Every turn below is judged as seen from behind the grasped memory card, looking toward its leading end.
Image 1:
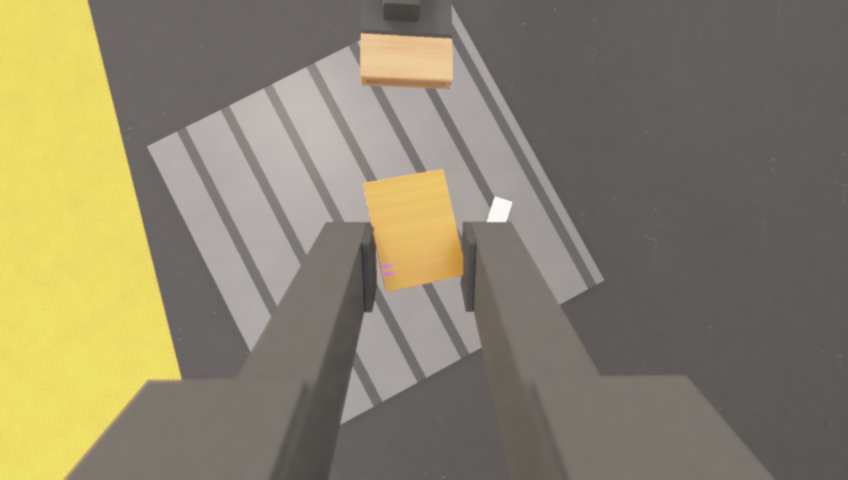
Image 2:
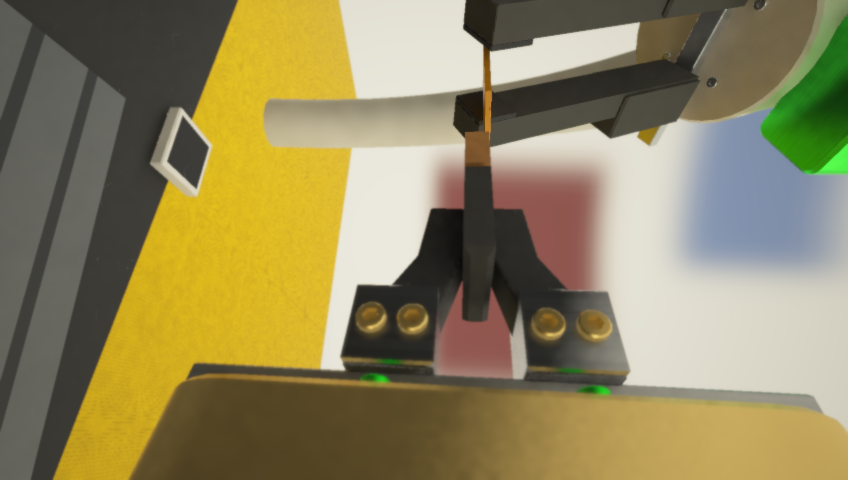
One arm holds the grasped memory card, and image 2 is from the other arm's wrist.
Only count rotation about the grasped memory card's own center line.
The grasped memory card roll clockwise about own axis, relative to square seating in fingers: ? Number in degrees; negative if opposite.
8.4

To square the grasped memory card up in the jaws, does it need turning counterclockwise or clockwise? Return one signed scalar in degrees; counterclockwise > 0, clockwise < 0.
8.4
